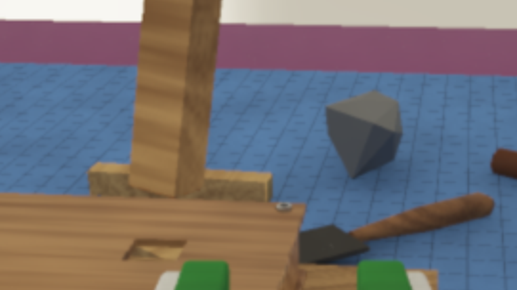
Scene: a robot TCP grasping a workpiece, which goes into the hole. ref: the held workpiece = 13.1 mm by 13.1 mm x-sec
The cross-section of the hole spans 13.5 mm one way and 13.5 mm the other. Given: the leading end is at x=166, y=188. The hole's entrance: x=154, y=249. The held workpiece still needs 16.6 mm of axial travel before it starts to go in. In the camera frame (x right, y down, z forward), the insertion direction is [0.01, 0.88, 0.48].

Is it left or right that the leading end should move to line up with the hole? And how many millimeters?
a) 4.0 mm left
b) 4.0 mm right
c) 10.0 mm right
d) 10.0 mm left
a

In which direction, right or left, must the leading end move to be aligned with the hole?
left

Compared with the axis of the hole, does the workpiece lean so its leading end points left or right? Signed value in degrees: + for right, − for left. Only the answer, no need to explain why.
-9

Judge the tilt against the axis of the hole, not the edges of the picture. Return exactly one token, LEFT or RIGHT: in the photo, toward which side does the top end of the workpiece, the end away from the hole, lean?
RIGHT

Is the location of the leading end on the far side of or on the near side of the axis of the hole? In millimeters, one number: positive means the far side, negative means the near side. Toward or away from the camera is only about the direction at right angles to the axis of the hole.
-1.2

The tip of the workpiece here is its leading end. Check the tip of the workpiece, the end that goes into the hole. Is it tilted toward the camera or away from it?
Toward the camera

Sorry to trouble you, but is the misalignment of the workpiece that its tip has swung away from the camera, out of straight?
No

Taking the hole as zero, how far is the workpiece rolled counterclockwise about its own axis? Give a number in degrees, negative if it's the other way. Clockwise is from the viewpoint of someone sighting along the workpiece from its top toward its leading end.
-19

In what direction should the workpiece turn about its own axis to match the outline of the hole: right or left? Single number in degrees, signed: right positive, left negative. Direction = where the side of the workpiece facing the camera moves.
19

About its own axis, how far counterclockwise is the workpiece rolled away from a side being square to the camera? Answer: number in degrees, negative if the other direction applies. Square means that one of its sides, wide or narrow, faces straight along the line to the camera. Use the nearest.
-32
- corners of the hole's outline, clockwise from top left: x=136, y=238, x=187, y=240, x=174, y=262, x=121, y=259
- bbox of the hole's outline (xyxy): [121, 238, 187, 262]
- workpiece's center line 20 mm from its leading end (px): x=173, y=106
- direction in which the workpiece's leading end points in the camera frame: [-0.13, 0.92, 0.37]
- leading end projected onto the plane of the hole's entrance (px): x=171, y=250
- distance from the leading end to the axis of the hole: 4.2 mm
